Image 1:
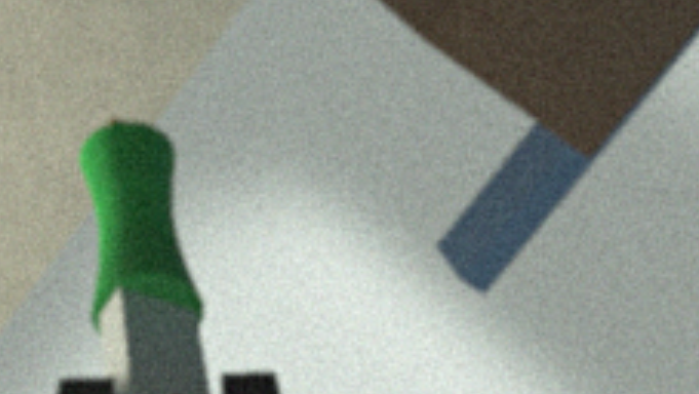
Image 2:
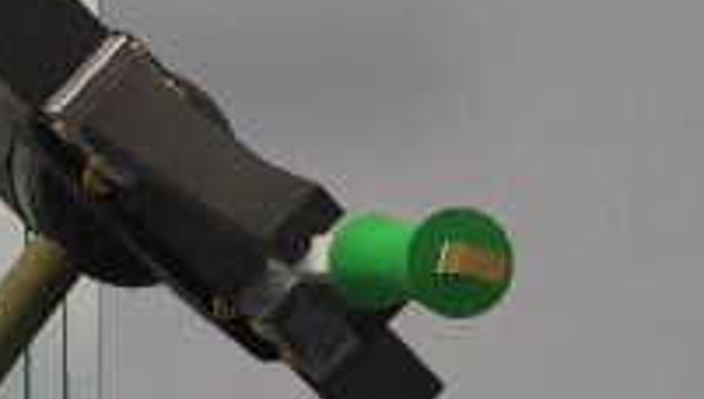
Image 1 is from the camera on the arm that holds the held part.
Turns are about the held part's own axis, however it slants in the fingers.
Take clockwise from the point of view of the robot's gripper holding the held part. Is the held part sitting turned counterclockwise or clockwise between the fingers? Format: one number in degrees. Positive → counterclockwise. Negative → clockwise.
-31
